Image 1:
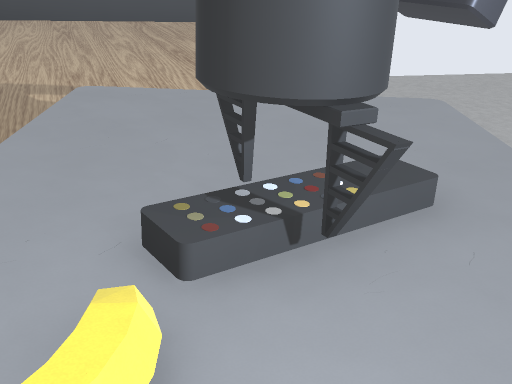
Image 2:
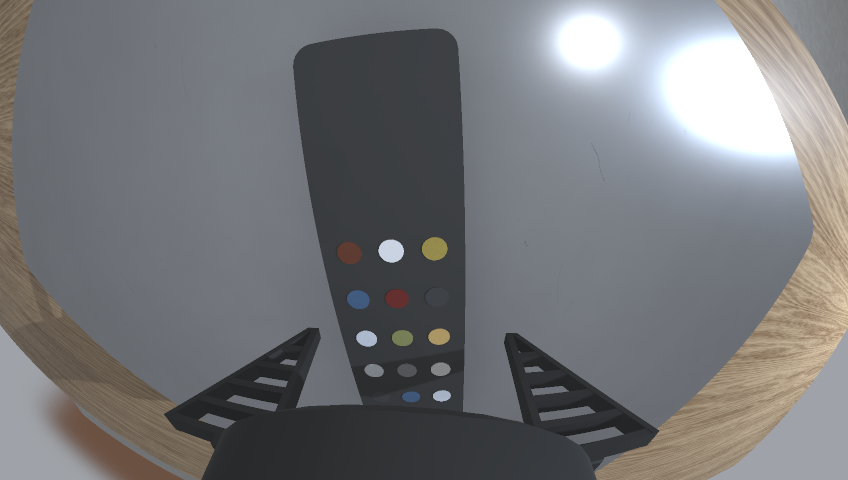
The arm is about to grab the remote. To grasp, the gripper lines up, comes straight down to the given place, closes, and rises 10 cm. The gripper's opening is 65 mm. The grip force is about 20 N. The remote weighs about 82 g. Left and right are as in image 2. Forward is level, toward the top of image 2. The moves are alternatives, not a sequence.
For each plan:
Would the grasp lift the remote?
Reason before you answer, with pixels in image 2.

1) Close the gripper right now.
Open fingertips: (319, 333) and (504, 338)
Their height above the table: 13 mm
Way in: clear.
The fingers overlap it by 4 mm from their tips.
Width at the pads: 41 mm
Once gripped, the pads press on it about 5° from head-on.
Weight: about 82 g
Center of mass: (400, 294), 15 mm horizontally from the middle of where it's gripped
The pads can hold that.
Answer: Yes.

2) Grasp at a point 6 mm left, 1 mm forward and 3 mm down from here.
Open fingertips: (306, 325) and (488, 332)
Their height above the table: 10 mm
Way in: clear.
The fingers overlap it by 6 mm from their tips.
Width at the pads: 40 mm
Once gripped, the pads press on it head-on.
Weight: about 82 g
Center of mass: (400, 294), 14 mm horizontally from the middle of where it's gripped
The pads can hold that.
Answer: Yes.

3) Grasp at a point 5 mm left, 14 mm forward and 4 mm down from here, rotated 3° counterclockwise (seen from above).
Open fingertips: (304, 298) and (494, 294)
Their height above the table: 9 mm
Way in: clear.
The fingers overlap it by 8 mm from their tips.
Width at the pads: 40 mm
Once gripped, the pads press on it head-on.
Weight: about 82 g
Center of mass: (400, 294), 2 mm horizontally from the middle of where it's gripped
The pads can hold that.
Answer: Yes.

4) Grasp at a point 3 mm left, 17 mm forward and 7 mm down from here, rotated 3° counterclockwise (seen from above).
Open fingertips: (311, 286) and (500, 281)
Their height above the table: 6 mm
Way in: clear.
The fingers overlap it by 11 mm from their tips.
Width at the pads: 40 mm
Once gripped, the pads press on it head-on.
Weight: about 82 g
Center of mass: (400, 294), 2 mm horizontally from the middle of where it's gripped
The pads can hold that.
Answer: Yes.

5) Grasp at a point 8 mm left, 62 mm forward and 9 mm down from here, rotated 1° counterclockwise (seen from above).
Open fingertips: (277, 153) and (494, 148)
Their height above the table: 4 mm
Way in: clear.
The fingers overlap it by 12 mm from their tips.
Width at the pads: 41 mm
Once gripped, the pads press on it about 5° from head-on.
Weight: about 82 g
Center of mass: (400, 294), 47 mm horizontally from the middle of where it's gripped
The pads can hold that.
Answer: Yes.

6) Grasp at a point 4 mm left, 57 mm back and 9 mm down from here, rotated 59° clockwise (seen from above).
Open fingertips: (365, 372) and (438, 438)
Their height above the table: 4 mm
Way in: a finger hits the remote at (361, 389).
Answer: No.
